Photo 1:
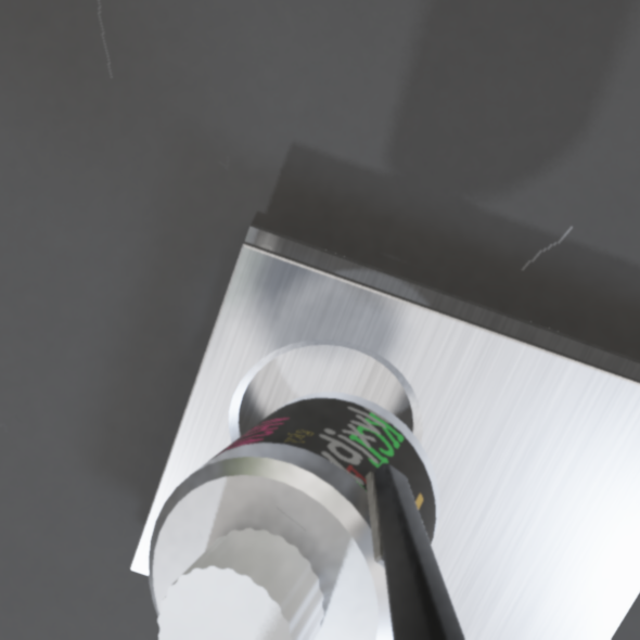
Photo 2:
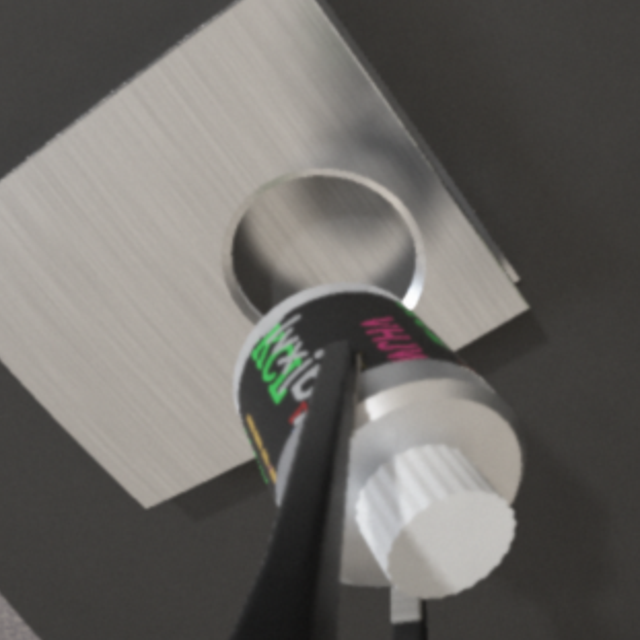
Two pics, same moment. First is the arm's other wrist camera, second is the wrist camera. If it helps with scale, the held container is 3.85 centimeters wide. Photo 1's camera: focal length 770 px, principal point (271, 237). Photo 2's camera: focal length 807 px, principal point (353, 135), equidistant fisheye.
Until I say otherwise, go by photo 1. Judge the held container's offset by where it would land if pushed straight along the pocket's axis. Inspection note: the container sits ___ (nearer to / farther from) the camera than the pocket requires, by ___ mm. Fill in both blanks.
Nearer to, 6.3 mm
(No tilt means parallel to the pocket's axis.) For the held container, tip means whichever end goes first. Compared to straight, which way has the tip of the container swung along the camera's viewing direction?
Away from the camera
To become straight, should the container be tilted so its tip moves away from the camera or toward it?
It should be tilted so its tip moves toward the camera.
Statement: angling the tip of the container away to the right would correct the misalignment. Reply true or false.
false
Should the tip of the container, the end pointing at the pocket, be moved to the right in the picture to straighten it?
No
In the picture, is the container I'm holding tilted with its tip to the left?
No
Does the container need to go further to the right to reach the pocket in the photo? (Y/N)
N
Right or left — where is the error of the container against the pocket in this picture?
Right
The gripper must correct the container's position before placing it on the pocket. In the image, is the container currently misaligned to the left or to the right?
To the right
